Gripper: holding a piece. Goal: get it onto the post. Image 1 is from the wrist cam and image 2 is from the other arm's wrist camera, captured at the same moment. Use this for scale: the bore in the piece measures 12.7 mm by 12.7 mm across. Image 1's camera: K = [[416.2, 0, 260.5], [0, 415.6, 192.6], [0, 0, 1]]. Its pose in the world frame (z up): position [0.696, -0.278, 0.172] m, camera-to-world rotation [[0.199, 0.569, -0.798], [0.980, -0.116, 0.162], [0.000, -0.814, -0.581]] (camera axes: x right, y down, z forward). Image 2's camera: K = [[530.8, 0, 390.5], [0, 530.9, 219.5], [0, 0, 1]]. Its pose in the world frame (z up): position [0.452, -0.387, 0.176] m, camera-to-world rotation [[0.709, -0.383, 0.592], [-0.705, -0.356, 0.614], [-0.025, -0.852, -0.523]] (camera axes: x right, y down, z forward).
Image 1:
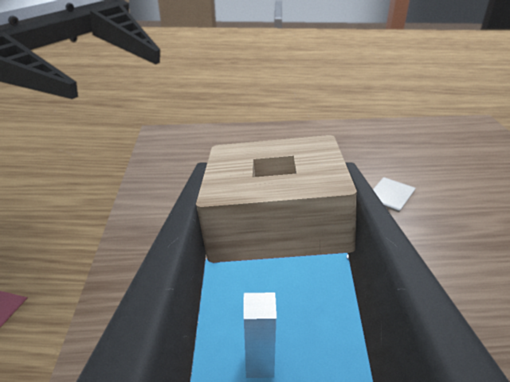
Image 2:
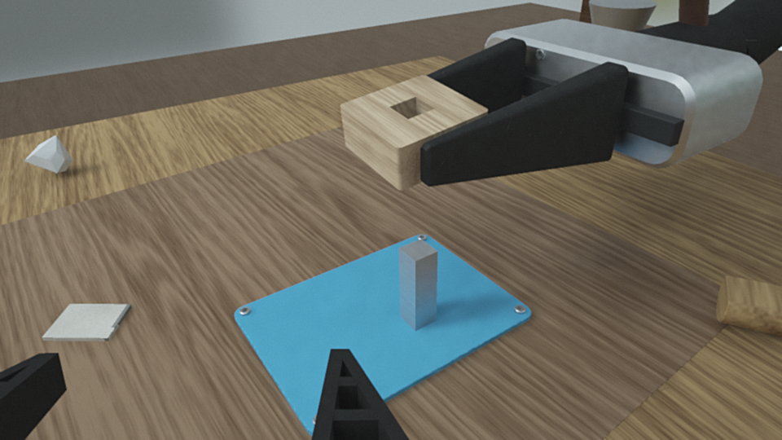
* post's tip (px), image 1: (259, 305)
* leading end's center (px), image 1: (278, 218)
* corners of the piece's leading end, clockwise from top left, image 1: (220, 192), (334, 182), (356, 252), (206, 264)
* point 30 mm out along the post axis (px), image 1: (259, 248)
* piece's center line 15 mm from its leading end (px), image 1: (274, 176)
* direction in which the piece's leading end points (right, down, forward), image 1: [0.10, 0.87, 0.48]
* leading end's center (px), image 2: (414, 148)
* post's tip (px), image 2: (418, 249)
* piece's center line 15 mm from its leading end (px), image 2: (412, 115)
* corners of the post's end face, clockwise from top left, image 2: (398, 248), (421, 238), (438, 251), (415, 261)
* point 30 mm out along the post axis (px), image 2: (418, 189)
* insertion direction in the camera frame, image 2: [0.02, 0.85, 0.52]
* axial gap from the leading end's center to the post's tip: 45.0 mm
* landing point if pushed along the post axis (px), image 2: (414, 241)
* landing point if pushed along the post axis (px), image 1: (275, 309)
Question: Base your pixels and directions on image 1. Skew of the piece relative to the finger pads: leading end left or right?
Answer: right
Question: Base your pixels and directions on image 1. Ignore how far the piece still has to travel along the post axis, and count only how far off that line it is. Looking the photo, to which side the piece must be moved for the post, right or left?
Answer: Left
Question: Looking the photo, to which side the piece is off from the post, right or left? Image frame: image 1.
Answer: Right
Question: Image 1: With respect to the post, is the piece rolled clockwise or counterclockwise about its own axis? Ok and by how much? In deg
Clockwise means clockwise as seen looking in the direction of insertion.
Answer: clockwise, 1 degree
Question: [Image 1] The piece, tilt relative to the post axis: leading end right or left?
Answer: right
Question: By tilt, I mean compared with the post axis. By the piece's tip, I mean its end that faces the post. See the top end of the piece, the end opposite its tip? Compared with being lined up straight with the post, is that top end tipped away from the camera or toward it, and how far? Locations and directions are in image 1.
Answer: Away from the camera, 6 degrees.
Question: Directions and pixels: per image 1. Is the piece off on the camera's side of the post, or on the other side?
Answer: the camera's side
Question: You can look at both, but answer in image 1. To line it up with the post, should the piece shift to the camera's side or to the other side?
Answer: the other side
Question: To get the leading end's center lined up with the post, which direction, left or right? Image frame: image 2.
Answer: right
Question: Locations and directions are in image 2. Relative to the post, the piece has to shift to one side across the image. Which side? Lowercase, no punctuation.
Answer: right
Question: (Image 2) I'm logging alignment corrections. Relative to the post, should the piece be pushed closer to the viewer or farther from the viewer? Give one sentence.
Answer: It should be pushed closer to the viewer.
